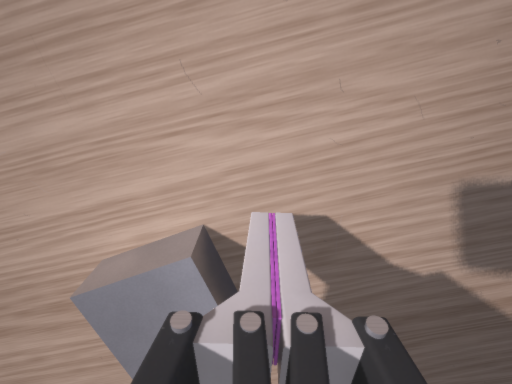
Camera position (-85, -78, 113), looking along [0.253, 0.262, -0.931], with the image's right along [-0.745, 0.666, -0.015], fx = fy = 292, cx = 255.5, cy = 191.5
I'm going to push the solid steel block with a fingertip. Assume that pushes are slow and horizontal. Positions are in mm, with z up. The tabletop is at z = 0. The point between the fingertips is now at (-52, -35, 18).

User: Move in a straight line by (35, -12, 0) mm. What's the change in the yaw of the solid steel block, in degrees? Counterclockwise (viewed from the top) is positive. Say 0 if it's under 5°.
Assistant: 18
